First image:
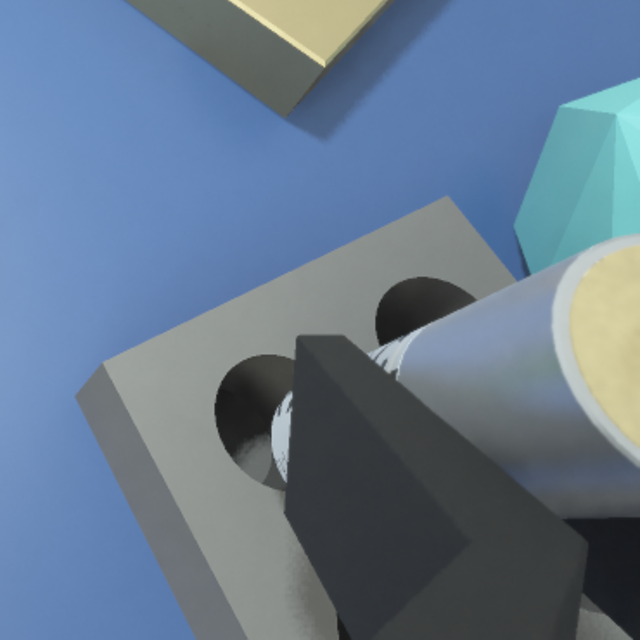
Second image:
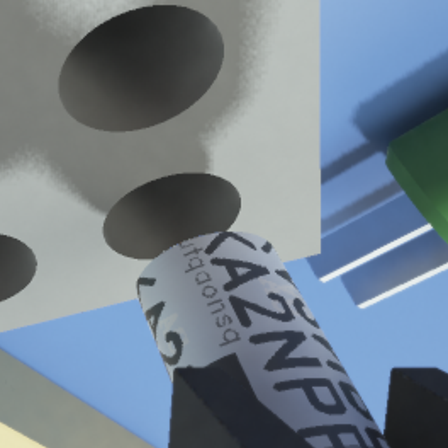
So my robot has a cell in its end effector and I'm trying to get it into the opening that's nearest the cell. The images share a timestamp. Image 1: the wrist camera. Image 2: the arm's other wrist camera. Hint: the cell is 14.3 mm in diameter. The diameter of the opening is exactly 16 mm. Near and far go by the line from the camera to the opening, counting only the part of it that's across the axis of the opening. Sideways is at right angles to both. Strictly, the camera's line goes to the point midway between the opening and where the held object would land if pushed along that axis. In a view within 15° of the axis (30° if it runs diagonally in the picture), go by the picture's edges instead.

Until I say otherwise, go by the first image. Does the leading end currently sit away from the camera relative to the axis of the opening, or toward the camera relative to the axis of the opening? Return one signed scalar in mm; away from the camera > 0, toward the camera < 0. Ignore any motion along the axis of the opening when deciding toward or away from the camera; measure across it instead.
0

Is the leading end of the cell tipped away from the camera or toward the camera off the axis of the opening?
away

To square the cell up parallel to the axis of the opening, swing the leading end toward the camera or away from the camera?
toward

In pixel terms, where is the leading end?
(338,449)

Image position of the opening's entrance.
(280,420)

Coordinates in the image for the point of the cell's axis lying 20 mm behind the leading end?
(427,427)

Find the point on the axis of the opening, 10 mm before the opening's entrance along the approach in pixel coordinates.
(312,409)

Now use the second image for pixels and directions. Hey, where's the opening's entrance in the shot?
(170,219)

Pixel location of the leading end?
(203,272)

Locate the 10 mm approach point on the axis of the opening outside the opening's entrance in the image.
(200,287)

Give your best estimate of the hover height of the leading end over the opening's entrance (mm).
11

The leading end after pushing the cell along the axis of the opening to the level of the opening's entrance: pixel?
(169,195)

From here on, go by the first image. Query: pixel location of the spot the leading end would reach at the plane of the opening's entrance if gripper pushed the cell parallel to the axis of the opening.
(299,457)
